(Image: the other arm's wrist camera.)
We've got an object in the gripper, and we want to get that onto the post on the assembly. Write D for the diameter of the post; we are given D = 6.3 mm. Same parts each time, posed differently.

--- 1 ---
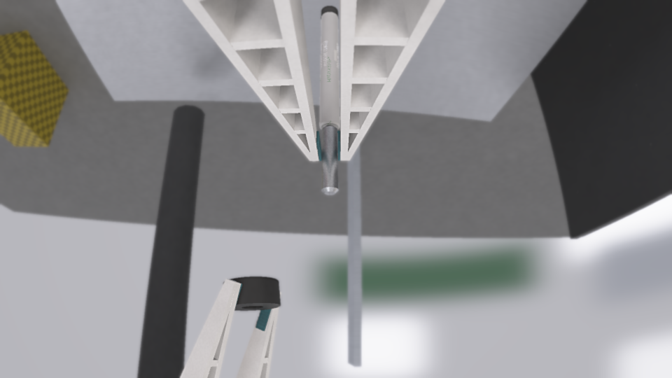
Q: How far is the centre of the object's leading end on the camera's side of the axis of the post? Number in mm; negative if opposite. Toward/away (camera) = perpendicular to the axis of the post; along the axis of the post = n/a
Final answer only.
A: -19

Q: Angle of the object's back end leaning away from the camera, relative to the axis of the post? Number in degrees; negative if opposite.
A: -3
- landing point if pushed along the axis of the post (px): (254, 207)
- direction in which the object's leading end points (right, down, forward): [-0.12, -0.90, 0.41]

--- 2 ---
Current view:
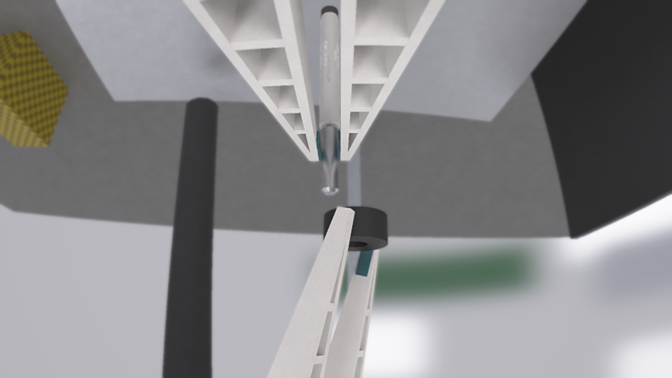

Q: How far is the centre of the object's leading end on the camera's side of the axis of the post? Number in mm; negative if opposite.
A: 5

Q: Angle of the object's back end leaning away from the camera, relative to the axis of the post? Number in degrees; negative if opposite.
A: 0
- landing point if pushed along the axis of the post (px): (354, 187)
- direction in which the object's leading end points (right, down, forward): [0.02, -0.93, 0.37]

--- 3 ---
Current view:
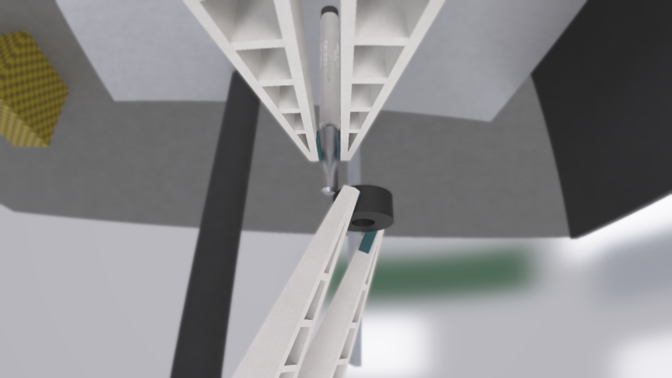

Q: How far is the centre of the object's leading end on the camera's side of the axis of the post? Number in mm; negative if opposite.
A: 0

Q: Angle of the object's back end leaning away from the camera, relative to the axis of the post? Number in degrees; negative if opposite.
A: -2
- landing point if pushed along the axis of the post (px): (362, 193)
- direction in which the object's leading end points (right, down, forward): [0.01, -0.91, 0.41]

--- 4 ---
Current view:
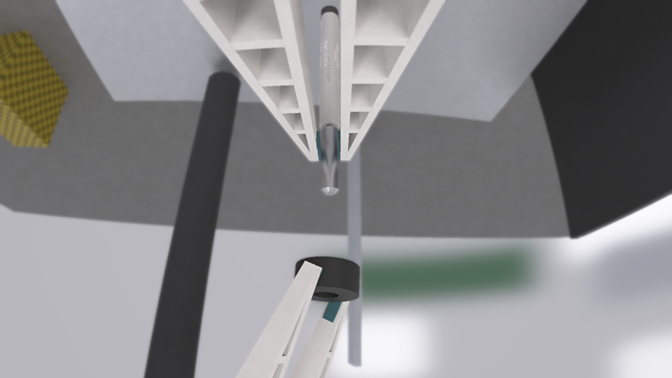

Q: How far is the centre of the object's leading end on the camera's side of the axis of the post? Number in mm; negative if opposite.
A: 2

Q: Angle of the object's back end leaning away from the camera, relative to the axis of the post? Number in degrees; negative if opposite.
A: -7
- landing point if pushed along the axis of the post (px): (327, 191)
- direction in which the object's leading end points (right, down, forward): [0.05, -0.87, 0.49]

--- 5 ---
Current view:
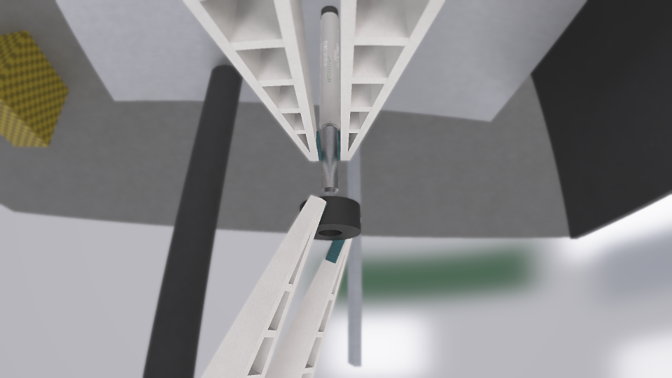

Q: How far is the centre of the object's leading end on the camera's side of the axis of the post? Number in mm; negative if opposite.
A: 0

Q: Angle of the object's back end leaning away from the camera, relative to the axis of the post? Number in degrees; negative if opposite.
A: 0
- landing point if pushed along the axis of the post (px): (330, 193)
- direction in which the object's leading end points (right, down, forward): [-0.01, -0.93, 0.38]

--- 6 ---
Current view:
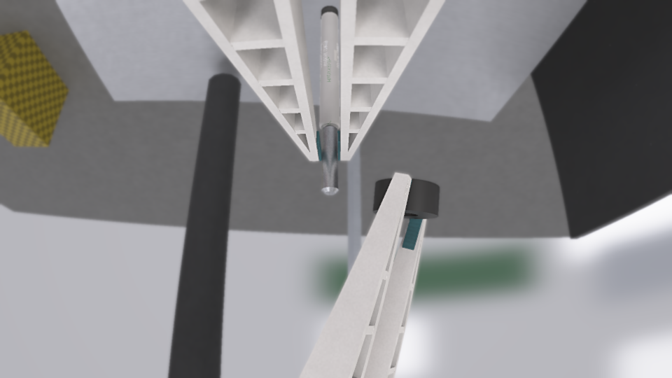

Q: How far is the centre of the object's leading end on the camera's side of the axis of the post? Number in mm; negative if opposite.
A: 11

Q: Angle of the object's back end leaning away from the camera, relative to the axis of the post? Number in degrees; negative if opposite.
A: 11
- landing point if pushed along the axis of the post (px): (406, 177)
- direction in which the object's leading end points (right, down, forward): [0.10, -0.98, 0.18]

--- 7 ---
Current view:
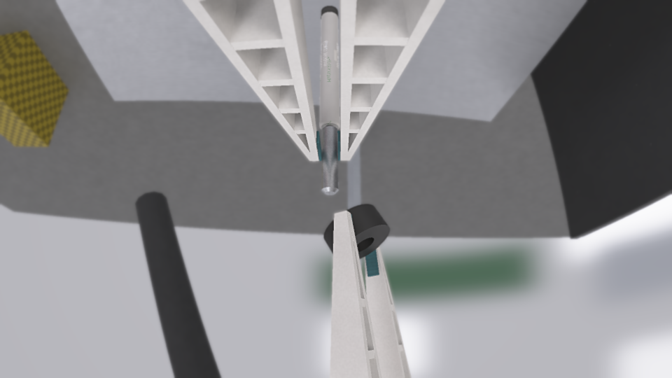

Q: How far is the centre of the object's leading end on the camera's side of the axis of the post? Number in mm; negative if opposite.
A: -2

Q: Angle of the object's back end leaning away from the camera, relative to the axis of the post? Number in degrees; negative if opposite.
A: -13
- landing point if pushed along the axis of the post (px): (349, 195)
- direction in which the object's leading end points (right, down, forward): [-0.48, -0.71, 0.51]

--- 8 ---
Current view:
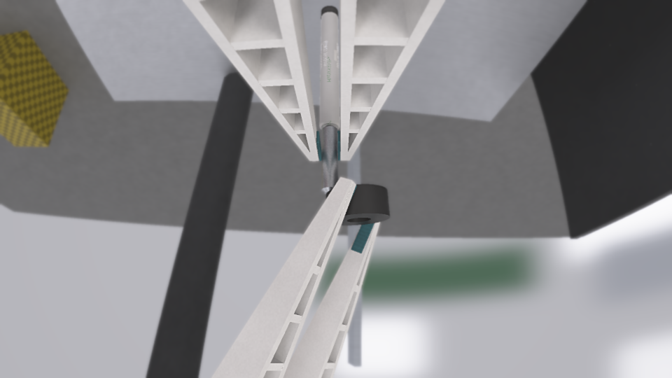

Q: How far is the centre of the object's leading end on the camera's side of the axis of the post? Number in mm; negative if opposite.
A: 4

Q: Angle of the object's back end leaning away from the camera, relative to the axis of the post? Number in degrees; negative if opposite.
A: 7
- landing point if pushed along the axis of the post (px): (356, 188)
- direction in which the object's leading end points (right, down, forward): [-0.06, -0.96, 0.26]
